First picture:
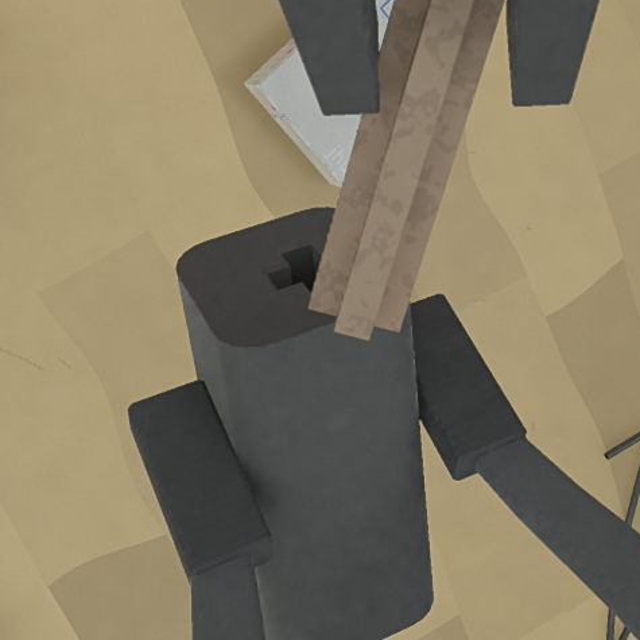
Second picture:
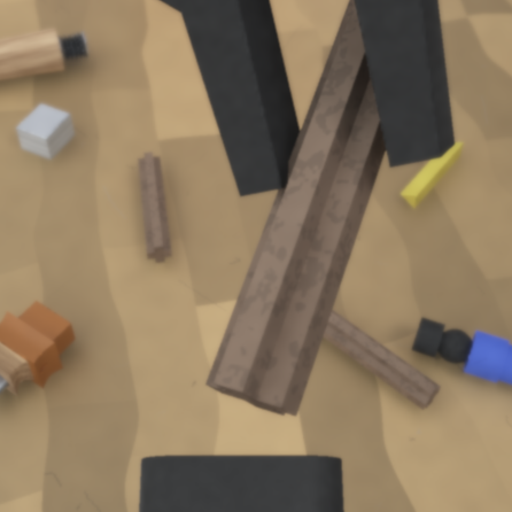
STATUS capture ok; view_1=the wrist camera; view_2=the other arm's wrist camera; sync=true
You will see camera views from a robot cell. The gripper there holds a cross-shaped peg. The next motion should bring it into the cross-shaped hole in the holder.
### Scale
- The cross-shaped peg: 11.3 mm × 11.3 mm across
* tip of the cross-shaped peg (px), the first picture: [355, 311]
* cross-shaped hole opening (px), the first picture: [311, 265]
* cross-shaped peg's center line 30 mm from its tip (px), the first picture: [422, 86]
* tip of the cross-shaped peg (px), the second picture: [250, 400]
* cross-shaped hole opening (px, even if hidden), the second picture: [263, 463]
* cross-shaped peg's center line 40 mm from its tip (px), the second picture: [349, 121]
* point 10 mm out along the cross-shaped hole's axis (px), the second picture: [262, 393]
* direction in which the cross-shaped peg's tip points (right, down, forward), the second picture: [-0.34, 0.90, -0.28]
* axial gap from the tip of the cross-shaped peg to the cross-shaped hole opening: 6 mm
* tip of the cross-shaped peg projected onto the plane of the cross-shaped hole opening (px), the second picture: [250, 449]
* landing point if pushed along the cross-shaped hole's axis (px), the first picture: [359, 350]
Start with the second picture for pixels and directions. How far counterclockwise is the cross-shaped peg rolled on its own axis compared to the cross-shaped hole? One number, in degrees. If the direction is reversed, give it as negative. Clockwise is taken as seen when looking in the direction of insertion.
-29.6
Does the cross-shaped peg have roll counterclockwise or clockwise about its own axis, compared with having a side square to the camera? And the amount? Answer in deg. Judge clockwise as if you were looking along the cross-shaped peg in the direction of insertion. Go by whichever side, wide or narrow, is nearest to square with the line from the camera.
clockwise, 31.5 deg
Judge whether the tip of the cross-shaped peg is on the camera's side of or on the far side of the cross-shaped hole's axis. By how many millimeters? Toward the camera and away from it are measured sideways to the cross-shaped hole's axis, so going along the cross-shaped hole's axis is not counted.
camera's side, 20 mm
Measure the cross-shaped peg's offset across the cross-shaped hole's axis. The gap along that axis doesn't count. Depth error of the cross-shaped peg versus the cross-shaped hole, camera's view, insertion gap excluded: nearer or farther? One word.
nearer
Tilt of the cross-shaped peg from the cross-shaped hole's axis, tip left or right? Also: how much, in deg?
left, 20.1 deg
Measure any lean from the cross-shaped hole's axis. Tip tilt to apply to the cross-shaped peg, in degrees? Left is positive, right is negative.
-20.1°
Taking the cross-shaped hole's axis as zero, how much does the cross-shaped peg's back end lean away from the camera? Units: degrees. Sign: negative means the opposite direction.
-3.0
